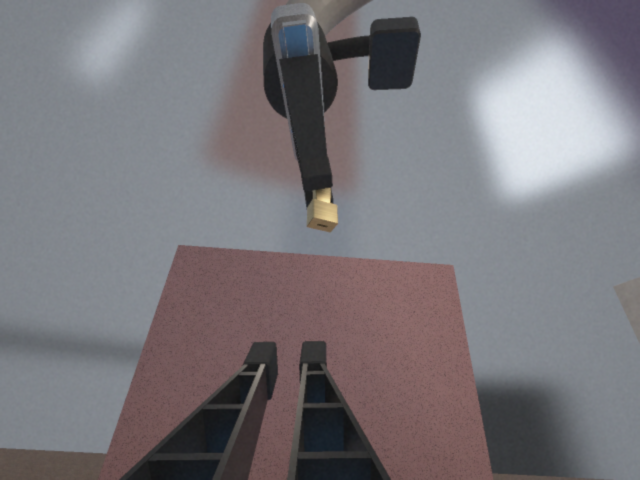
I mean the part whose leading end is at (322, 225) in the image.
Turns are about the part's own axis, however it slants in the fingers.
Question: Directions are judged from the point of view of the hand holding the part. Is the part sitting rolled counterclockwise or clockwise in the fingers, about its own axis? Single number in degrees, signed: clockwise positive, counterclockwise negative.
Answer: -27.5

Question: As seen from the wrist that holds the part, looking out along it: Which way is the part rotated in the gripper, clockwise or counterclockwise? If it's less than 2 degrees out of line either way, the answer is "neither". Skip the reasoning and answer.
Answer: counterclockwise

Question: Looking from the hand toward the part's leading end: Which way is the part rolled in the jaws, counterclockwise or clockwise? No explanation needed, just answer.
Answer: counterclockwise

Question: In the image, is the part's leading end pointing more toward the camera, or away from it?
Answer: toward
